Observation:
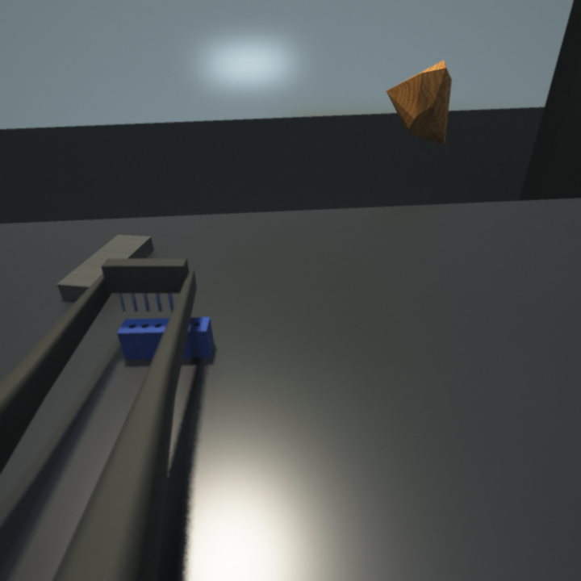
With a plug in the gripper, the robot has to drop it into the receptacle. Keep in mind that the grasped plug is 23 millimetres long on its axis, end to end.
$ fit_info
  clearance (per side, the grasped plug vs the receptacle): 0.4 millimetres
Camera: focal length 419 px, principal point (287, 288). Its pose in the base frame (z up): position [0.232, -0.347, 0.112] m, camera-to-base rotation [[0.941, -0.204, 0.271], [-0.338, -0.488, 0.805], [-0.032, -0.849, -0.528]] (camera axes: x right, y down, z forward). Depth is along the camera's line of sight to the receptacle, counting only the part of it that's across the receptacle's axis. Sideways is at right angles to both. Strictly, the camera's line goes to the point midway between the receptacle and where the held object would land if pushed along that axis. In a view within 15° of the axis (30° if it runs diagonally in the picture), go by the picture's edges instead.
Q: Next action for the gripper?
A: Shift the plug 2.5 mm right and 11.2 mm closer to the camera. Then guide it straight in.

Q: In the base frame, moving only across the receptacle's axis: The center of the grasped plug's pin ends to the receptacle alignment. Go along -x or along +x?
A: +x

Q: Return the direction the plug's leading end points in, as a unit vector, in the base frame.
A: [-0.03, 0.01, -1.00]

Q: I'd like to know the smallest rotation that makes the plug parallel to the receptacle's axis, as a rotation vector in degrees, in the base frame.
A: [0, -2, 0]

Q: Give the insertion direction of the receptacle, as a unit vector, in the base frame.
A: [0.00, 0.00, -1.00]
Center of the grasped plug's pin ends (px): (154, 310)
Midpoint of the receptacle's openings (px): (164, 325)
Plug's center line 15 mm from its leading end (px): (148, 279)
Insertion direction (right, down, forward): [0.03, 0.85, 0.53]
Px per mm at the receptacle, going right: 2.6
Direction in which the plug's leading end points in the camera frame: [0.00, 0.85, 0.52]
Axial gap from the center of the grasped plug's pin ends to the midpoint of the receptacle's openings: 0.6 mm
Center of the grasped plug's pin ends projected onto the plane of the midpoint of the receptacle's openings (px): (154, 311)
